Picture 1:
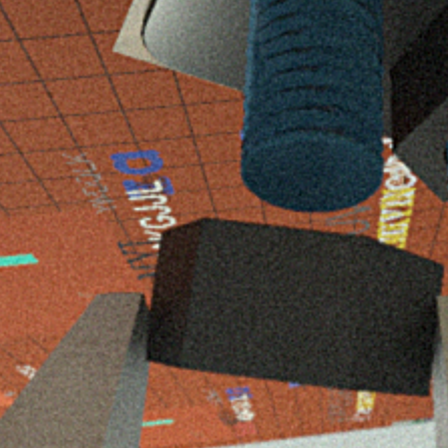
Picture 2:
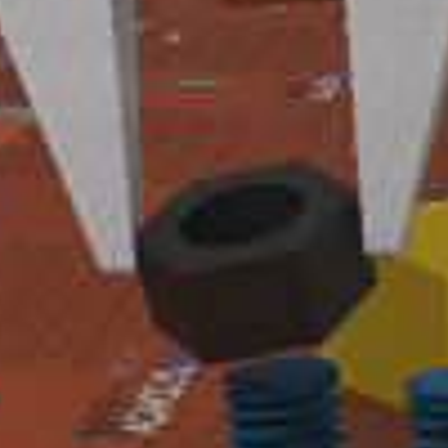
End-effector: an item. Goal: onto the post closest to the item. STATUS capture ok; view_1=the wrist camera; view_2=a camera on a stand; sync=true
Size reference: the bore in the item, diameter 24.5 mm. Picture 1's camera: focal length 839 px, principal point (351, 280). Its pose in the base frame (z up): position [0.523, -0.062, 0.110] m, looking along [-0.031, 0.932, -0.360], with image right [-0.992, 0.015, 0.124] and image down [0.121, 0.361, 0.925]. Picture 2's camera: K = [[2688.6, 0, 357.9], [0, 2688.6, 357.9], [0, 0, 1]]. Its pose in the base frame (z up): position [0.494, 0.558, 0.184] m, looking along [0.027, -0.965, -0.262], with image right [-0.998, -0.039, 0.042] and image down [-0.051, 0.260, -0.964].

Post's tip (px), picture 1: (311, 179)
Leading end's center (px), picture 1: (301, 247)
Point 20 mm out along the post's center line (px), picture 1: (308, 292)
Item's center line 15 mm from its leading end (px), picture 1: (288, 343)
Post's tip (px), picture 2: (279, 368)
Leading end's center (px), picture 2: (267, 306)
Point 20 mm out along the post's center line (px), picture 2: (270, 266)
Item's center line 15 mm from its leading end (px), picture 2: (248, 239)
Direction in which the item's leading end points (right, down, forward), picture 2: [0.22, 0.84, 0.49]
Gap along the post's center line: 12.2 mm
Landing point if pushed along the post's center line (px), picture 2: (272, 368)
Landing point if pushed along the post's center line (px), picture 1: (303, 179)
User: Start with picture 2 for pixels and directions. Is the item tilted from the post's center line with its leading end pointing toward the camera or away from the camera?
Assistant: Away
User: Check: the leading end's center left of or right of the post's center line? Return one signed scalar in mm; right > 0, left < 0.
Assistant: -1.3
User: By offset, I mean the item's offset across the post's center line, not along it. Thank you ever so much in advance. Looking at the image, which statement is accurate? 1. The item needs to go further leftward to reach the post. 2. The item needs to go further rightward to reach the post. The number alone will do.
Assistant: 2
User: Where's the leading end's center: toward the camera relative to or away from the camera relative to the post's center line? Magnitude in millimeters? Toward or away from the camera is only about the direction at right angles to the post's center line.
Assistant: Away, 0.1 mm
